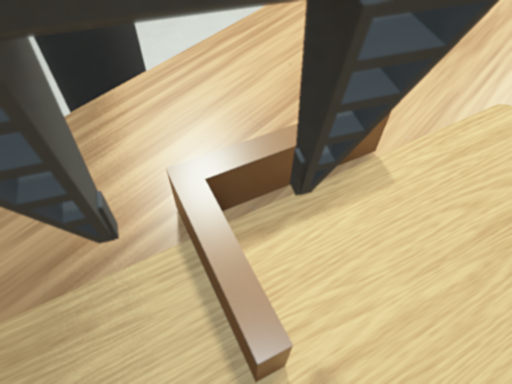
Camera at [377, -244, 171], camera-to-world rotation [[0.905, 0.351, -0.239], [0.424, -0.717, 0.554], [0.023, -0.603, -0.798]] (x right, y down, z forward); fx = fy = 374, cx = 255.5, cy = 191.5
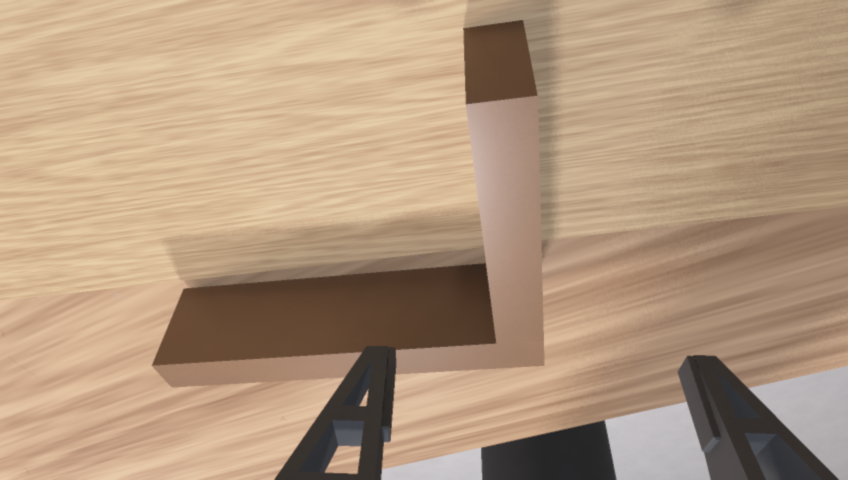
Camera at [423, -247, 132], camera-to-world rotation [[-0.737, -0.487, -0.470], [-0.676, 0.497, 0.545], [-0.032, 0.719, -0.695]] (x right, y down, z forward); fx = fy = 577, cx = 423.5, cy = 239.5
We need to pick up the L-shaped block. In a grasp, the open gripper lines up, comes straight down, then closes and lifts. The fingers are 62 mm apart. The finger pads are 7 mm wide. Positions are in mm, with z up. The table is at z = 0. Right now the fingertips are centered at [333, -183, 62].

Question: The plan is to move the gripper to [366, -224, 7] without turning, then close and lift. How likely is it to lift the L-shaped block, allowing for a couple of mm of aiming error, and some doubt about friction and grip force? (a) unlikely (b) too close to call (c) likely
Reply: b

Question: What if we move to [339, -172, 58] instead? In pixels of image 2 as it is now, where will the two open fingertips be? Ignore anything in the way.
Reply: [346, 346] and [617, 354]

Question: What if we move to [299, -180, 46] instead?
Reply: [489, 355] and [722, 362]

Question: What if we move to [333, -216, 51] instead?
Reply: [508, 241] and [821, 249]

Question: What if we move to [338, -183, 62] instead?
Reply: [376, 343] and [667, 352]

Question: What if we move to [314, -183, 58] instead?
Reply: [457, 371] and [718, 379]

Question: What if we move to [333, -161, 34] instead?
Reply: [350, 298] and [578, 304]

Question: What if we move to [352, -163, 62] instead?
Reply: [271, 354] and [551, 363]

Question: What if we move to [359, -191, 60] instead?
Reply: [324, 274] and [648, 282]
